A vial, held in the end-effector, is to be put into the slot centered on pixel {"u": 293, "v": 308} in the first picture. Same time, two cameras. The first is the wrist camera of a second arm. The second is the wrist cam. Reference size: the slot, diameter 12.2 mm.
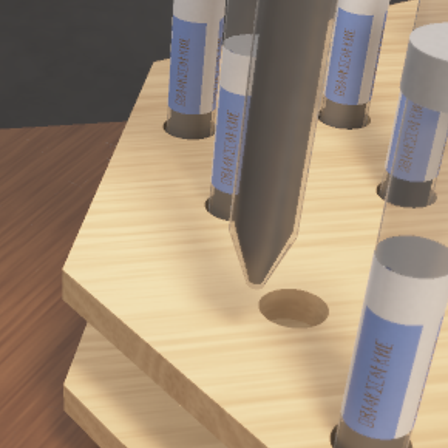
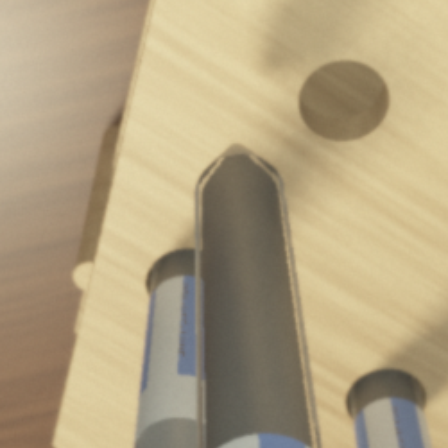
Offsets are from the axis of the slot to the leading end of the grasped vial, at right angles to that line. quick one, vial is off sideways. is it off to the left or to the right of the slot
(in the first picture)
to the left
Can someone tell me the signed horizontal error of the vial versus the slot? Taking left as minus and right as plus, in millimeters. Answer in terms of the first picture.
-6.8 mm
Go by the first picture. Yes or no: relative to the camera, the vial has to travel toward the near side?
No
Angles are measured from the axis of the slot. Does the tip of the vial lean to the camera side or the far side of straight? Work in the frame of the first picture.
It leans to the camera side, by 1.8°.
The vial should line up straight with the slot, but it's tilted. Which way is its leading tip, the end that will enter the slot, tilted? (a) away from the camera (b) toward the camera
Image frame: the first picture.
b
